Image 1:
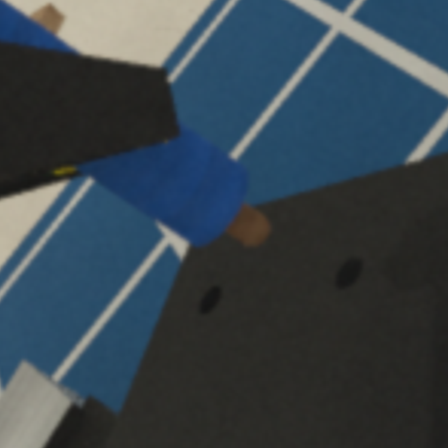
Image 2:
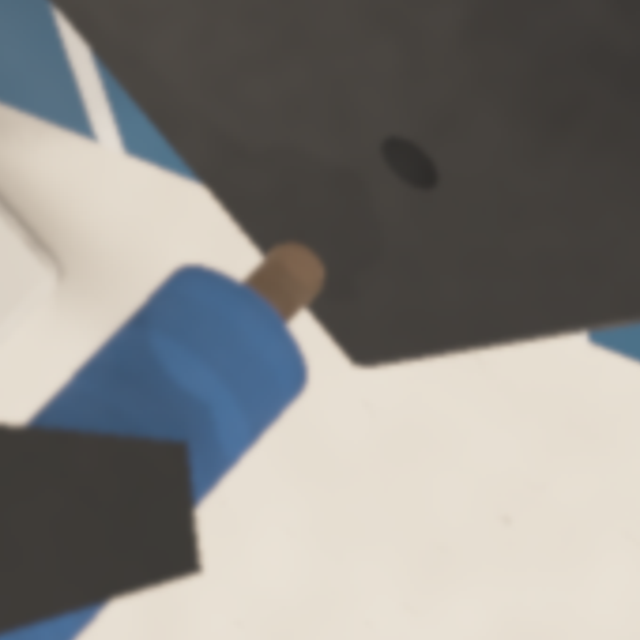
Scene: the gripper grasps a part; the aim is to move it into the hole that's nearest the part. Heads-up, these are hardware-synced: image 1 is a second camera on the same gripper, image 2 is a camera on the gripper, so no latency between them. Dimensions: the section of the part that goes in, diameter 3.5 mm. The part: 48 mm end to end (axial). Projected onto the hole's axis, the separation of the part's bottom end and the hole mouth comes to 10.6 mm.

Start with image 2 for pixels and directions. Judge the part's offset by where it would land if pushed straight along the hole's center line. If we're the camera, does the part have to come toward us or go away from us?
away from us
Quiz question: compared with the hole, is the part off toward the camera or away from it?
Toward it
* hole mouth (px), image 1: [348, 273]
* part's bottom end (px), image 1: [261, 234]
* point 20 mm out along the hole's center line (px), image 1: [210, 170]
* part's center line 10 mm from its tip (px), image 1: [188, 185]
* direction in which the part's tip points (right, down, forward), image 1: [0.78, 0.54, 0.32]
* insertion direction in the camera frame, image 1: [0.76, 0.57, 0.32]
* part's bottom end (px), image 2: [304, 261]
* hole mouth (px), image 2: [409, 163]
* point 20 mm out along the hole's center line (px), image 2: [199, 399]
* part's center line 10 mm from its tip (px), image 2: [192, 379]
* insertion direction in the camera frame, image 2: [0.62, -0.68, 0.38]
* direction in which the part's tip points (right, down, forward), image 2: [0.64, -0.66, 0.40]
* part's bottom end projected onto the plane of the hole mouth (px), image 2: [414, 138]
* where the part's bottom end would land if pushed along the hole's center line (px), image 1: [332, 286]
